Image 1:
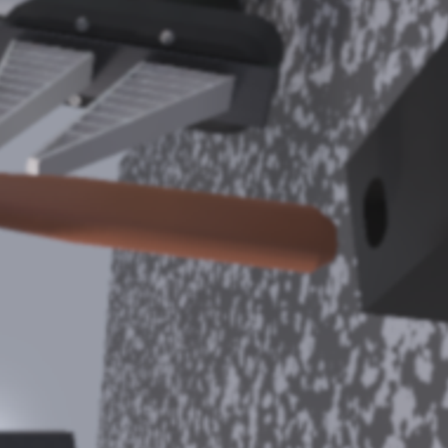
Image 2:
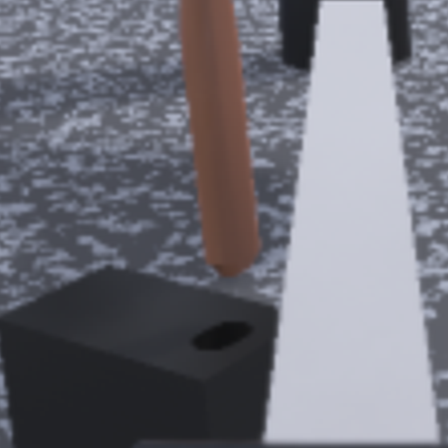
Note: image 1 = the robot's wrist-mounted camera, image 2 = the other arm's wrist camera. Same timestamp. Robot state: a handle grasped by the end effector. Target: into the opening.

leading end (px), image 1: (331, 241)
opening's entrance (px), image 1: (375, 212)
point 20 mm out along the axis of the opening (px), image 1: (274, 202)
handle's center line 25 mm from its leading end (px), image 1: (202, 225)
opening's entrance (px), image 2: (222, 335)
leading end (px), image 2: (234, 270)
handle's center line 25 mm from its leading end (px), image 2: (222, 161)
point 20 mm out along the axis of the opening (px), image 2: (214, 248)
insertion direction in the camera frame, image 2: [0.06, 0.96, 0.29]
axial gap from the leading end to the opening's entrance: 10.8 mm
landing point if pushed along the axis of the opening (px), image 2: (238, 315)
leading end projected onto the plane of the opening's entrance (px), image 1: (388, 247)

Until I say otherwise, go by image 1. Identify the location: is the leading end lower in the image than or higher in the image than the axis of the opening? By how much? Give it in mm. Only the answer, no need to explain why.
6.6 mm lower

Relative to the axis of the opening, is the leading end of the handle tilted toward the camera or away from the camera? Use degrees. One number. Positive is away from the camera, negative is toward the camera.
+1

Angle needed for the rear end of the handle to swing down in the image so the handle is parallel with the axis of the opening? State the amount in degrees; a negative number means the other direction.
+1

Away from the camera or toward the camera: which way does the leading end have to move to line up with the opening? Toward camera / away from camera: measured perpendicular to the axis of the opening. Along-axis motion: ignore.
away

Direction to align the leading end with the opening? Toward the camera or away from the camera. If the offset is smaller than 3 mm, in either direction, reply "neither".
away
